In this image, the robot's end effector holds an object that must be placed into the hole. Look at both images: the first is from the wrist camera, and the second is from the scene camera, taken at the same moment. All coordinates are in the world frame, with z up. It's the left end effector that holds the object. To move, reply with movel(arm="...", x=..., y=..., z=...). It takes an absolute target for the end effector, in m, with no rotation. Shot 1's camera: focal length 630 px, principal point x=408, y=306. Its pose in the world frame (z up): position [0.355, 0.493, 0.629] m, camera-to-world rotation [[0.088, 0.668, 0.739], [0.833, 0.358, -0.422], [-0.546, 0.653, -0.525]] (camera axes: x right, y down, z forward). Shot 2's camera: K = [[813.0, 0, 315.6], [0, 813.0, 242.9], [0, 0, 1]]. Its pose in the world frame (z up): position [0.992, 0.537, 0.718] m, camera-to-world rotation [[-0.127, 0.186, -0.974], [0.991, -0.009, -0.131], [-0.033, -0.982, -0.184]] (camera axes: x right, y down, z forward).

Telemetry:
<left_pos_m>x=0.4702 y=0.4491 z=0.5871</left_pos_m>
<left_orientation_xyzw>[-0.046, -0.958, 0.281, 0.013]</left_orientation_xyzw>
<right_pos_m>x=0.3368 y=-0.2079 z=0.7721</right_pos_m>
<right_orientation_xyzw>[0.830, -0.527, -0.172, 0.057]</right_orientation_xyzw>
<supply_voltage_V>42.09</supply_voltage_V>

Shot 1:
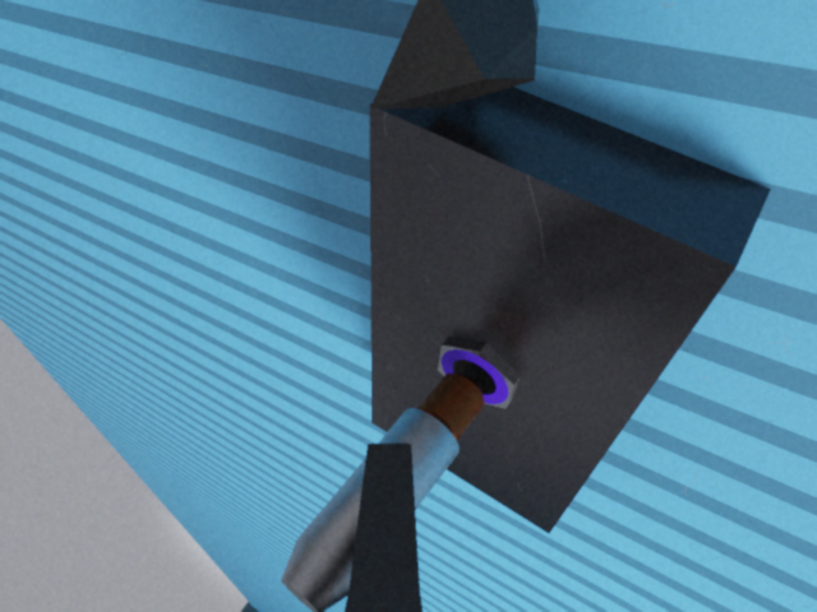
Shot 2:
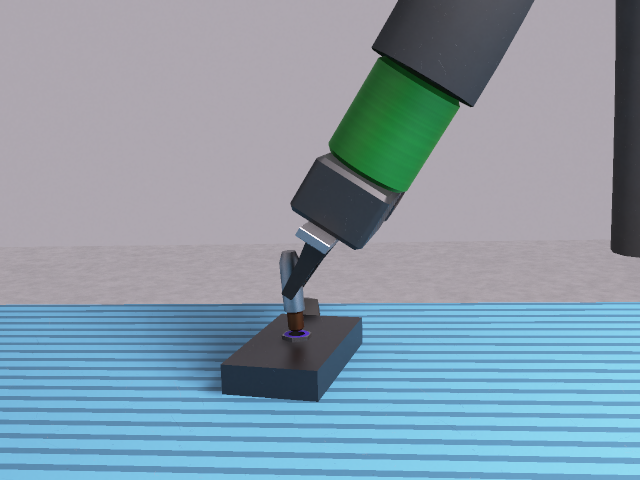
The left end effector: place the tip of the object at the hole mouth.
movel(arm="left", x=0.4702, y=0.4491, z=0.5844)

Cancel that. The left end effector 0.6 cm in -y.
movel(arm="left", x=0.4702, y=0.4431, z=0.5871)

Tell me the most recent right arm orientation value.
[0.830, -0.527, -0.172, 0.057]
